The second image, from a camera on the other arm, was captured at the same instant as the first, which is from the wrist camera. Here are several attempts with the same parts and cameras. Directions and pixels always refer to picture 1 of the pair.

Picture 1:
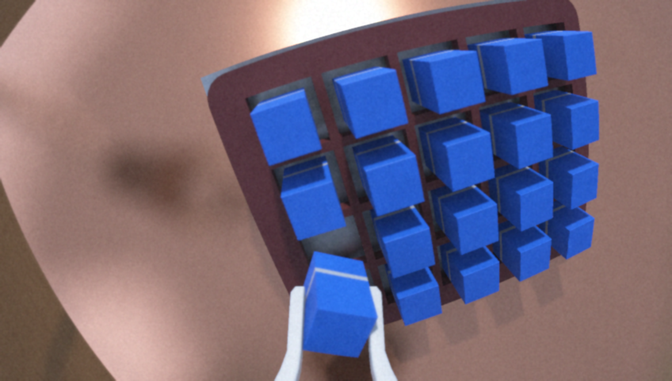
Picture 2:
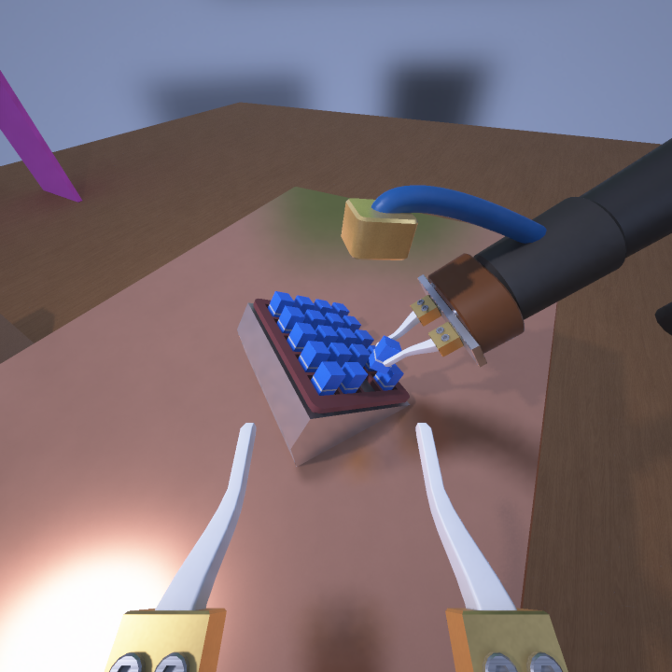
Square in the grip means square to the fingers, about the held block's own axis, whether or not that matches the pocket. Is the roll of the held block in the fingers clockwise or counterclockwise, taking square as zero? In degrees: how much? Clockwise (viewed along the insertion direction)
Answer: 17 degrees clockwise

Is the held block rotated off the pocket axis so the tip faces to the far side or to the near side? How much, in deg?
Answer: 1 degree to the far side
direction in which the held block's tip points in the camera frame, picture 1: [-0.08, -0.36, 0.93]
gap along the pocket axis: 21 mm

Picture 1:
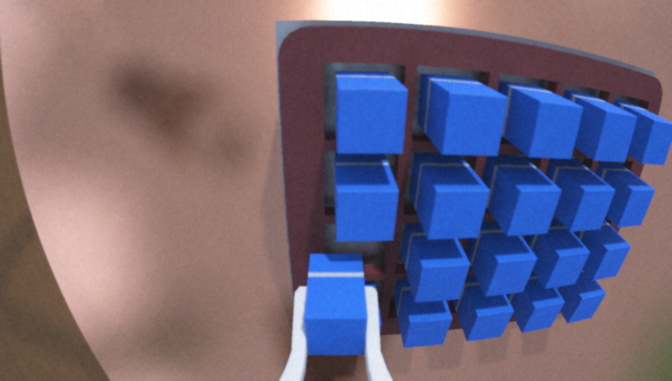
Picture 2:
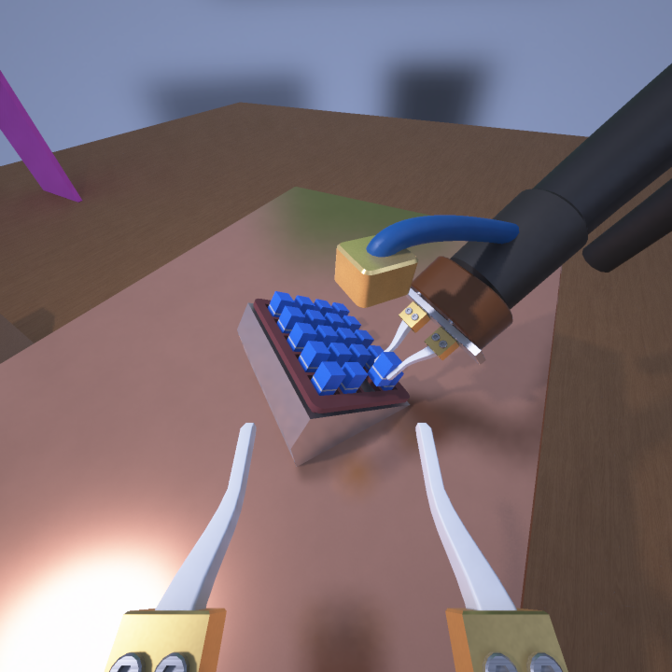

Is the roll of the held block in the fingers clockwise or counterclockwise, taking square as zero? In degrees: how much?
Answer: 0 degrees

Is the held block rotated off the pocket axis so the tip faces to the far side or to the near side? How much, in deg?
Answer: 2 degrees to the far side
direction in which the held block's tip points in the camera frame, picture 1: [0.00, -0.44, 0.90]
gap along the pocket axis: 11 mm

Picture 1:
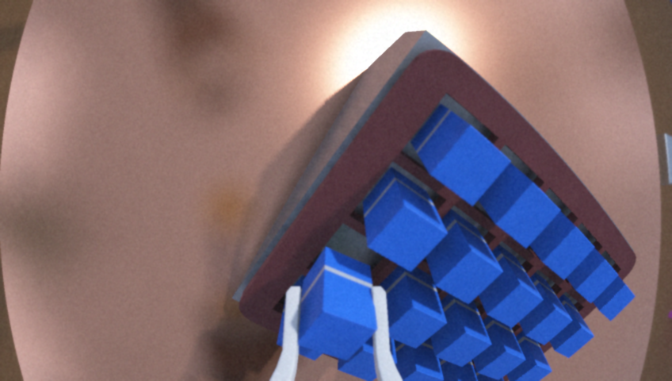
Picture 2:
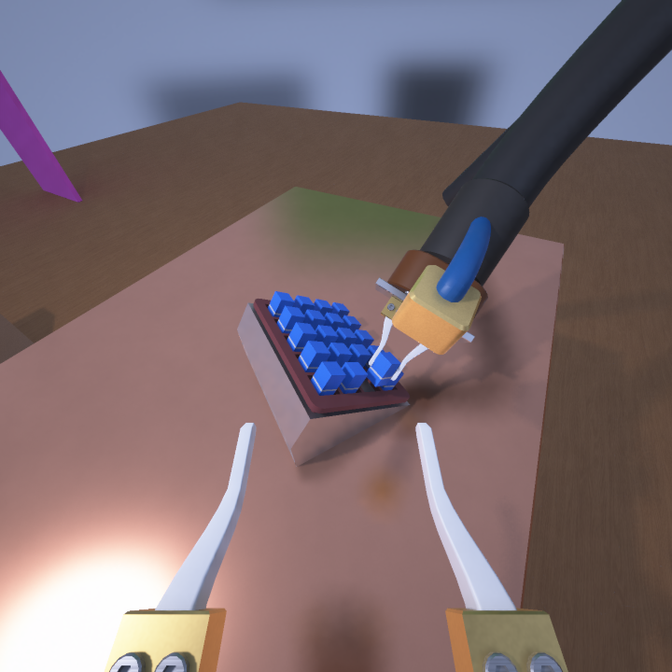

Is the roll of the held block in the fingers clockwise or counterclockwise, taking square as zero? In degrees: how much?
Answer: 29 degrees clockwise

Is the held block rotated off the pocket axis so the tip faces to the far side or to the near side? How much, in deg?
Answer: 1 degree to the near side
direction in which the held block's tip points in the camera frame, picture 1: [0.00, -0.44, 0.90]
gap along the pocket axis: 8 mm

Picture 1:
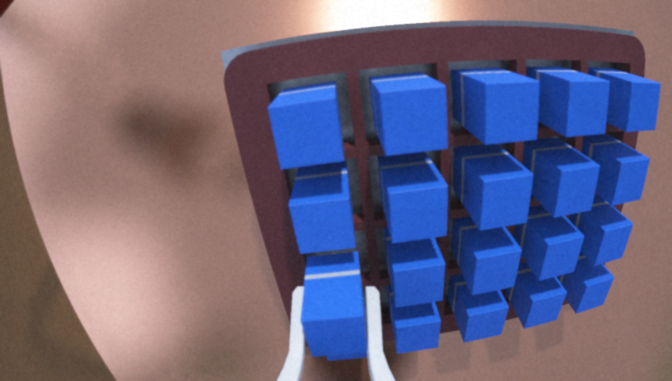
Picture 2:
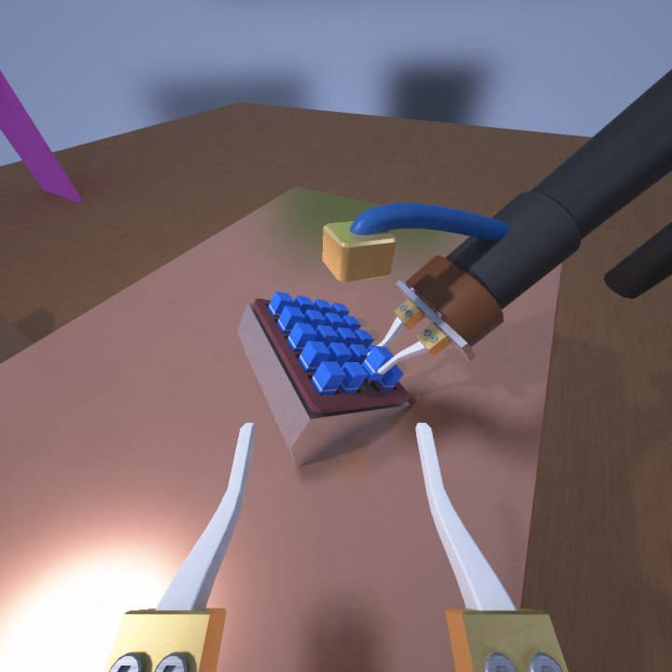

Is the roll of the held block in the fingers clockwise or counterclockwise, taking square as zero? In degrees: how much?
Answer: 8 degrees counterclockwise

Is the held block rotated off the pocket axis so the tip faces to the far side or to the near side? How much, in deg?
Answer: 0 degrees
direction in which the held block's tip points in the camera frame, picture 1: [0.00, -0.45, 0.89]
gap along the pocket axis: 10 mm
